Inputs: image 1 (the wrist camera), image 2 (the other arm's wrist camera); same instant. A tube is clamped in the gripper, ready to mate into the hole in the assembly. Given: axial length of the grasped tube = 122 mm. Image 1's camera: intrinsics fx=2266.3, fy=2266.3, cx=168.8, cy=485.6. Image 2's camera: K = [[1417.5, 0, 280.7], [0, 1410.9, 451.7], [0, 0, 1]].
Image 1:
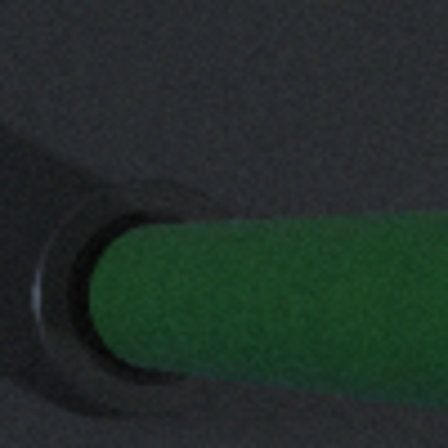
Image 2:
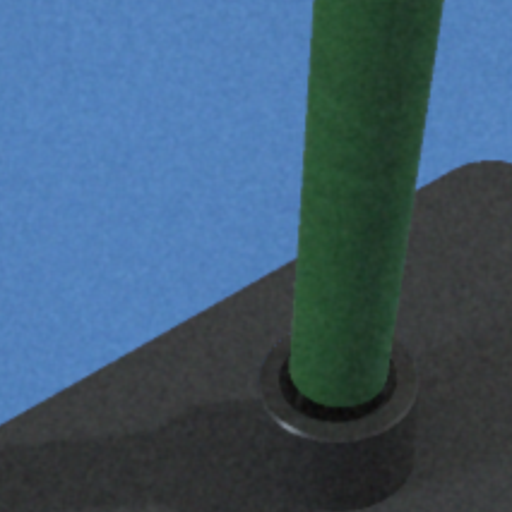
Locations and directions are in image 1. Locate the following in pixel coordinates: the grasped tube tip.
(159, 297)

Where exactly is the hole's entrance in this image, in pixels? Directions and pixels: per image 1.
(152, 298)

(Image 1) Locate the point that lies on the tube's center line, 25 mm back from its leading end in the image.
(264, 302)

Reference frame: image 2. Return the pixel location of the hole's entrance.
(337, 377)

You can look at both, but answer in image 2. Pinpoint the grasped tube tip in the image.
(338, 368)

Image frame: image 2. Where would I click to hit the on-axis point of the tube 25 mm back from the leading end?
(354, 226)

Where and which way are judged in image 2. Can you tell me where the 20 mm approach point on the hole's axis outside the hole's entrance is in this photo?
(335, 263)

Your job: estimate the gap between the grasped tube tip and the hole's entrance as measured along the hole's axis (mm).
1.7

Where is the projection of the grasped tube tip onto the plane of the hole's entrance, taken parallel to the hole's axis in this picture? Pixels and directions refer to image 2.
(338, 377)

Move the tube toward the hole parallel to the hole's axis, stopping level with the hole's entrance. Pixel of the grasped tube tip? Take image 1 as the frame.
(153, 298)

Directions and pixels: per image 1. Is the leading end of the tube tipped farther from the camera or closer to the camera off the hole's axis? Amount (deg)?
2° closer

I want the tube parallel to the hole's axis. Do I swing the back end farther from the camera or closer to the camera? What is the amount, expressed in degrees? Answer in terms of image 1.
2° closer

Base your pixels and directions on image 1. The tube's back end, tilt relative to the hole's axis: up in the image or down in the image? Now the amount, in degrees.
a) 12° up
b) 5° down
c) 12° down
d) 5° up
b

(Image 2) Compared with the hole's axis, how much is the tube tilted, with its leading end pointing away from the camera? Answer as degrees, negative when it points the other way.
2

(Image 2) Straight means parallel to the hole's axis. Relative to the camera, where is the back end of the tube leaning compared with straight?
Toward the camera
